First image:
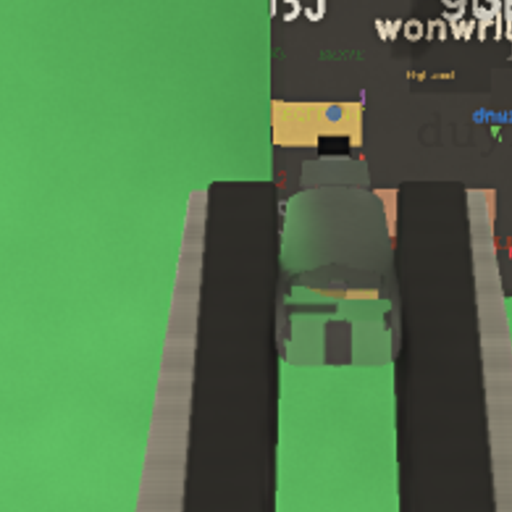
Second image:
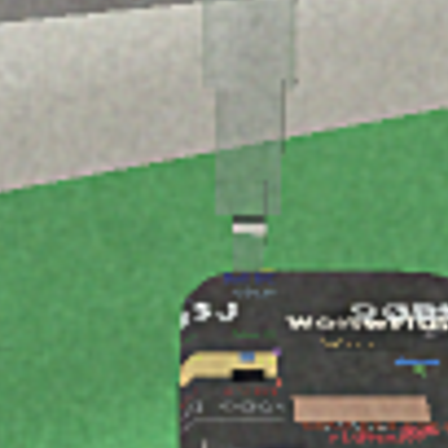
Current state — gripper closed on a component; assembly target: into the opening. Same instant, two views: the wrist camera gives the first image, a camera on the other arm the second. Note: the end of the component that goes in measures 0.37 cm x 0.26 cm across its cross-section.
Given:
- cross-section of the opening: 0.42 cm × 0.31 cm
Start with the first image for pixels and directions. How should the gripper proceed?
It's lined up and straight, so guide it straight in.
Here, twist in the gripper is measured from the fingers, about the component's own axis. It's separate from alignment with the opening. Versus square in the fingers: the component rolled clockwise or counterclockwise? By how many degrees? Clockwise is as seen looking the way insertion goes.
0 degrees
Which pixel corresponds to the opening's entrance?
(333, 147)
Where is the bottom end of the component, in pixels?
(334, 167)
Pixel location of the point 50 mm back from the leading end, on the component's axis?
(336, 275)
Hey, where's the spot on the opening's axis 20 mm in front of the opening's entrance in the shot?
(334, 177)
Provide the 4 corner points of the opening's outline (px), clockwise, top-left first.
(317, 135), (350, 135), (350, 159), (317, 159)
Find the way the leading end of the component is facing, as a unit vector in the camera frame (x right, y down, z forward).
[0.00, -0.27, 0.96]
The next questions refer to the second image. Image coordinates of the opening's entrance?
(247, 375)
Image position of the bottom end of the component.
(248, 267)
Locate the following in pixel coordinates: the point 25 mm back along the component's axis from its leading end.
(249, 51)
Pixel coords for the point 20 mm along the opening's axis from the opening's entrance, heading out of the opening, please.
(248, 214)
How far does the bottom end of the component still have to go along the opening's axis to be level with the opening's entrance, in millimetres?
14 mm
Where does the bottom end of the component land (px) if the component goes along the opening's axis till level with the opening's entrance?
(247, 375)
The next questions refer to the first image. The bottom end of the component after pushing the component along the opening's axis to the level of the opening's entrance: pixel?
(333, 147)
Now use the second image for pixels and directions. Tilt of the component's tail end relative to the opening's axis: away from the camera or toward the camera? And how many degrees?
0 degrees
